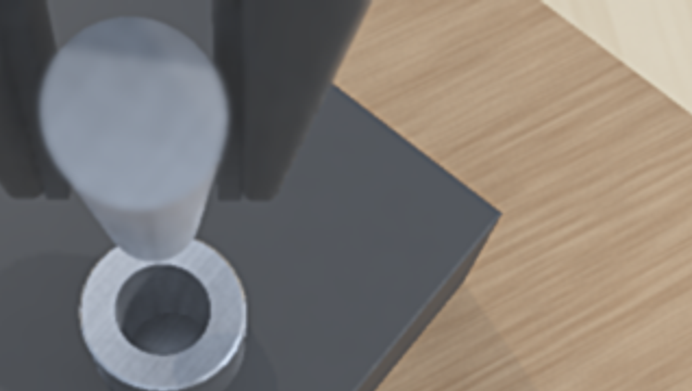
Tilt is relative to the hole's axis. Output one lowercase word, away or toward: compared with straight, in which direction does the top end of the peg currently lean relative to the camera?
toward

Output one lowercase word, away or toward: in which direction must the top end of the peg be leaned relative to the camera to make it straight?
away

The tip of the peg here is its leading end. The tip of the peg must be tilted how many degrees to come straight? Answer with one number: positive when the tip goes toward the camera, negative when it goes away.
+20°

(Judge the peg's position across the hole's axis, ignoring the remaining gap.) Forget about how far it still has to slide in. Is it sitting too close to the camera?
No
